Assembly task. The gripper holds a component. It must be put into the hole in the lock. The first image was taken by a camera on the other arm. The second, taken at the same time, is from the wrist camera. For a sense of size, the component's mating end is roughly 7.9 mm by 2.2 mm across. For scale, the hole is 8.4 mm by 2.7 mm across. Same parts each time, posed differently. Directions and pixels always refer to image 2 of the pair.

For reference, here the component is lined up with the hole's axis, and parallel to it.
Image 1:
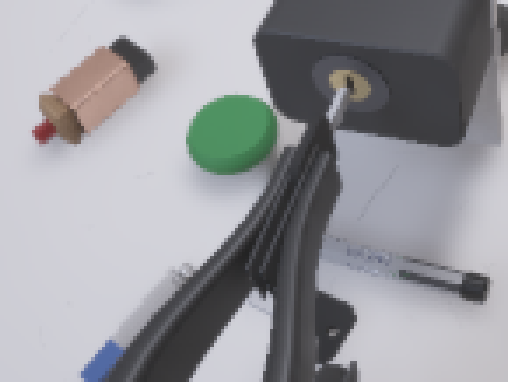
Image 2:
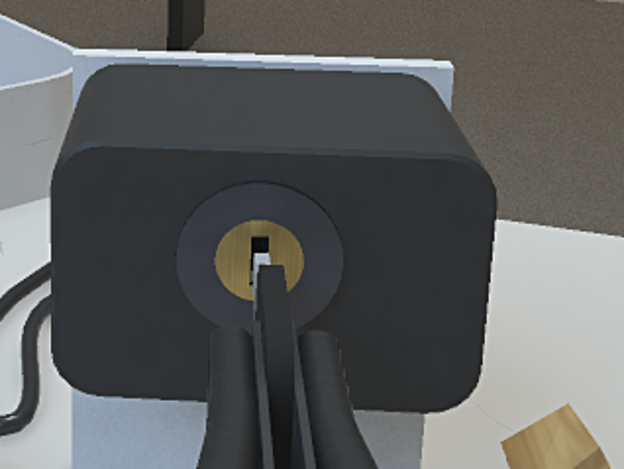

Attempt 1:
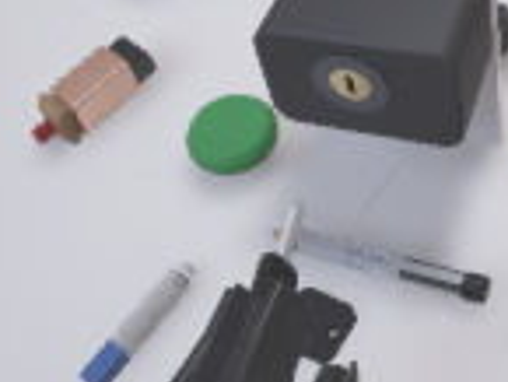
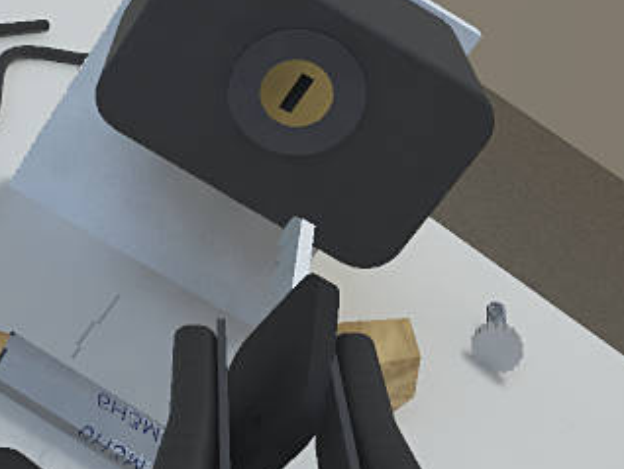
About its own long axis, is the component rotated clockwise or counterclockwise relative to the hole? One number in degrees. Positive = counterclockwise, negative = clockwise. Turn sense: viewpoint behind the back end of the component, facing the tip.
1
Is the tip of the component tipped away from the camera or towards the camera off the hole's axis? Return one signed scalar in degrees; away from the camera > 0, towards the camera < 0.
-11
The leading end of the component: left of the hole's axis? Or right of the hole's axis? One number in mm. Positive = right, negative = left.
-1.6
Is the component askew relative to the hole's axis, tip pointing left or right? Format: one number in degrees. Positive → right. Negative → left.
8
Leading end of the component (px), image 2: (296, 224)
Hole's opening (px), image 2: (296, 93)
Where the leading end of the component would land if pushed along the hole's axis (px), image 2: (288, 103)

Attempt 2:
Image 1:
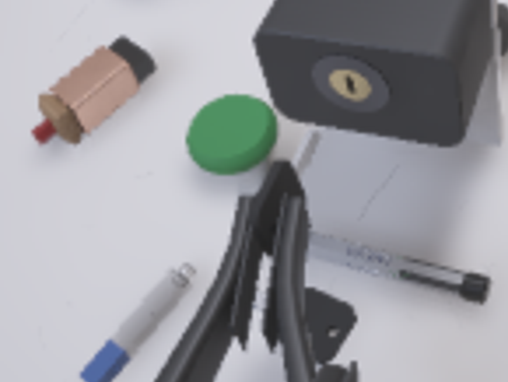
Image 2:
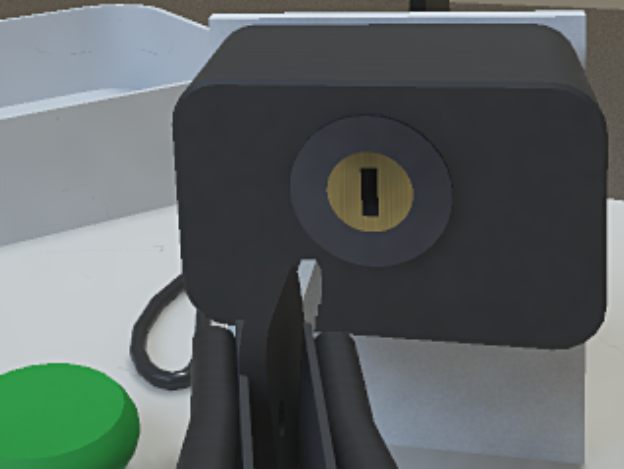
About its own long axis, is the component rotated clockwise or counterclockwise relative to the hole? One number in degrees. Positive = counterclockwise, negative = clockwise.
4
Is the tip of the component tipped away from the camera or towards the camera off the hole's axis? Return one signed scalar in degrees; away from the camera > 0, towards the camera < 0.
0
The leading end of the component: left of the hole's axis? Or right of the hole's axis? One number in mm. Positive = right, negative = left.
-5.6
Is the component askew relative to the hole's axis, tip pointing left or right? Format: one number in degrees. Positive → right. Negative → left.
2
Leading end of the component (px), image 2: (314, 275)
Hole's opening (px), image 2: (369, 192)
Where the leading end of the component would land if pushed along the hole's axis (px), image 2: (324, 234)

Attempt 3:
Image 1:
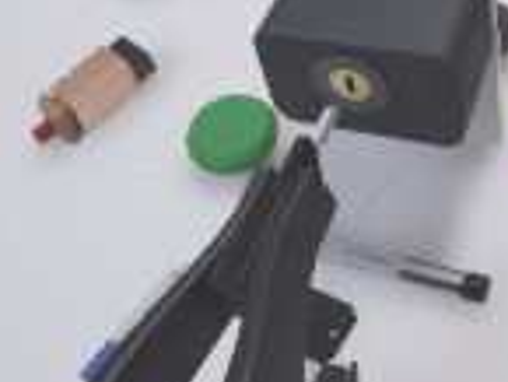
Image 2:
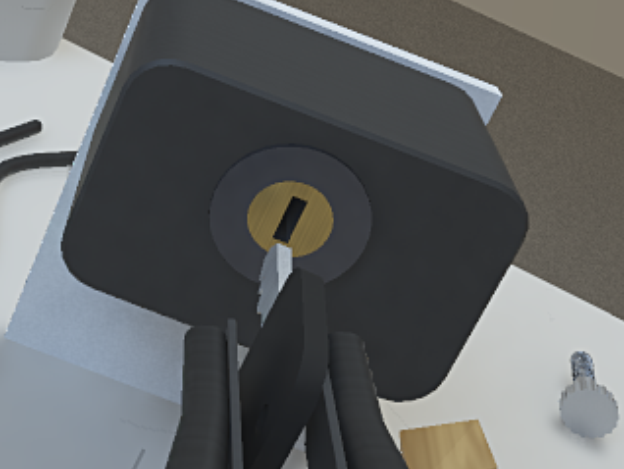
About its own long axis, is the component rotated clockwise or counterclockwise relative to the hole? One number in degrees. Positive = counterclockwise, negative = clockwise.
-1
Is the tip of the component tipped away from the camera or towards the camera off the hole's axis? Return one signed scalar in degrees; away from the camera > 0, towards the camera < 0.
1
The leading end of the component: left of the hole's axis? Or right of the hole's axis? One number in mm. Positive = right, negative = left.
-2.9
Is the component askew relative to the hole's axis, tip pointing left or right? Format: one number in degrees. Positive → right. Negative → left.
2
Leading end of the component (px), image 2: (273, 256)
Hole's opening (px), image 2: (290, 219)
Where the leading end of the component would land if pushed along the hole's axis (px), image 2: (272, 224)
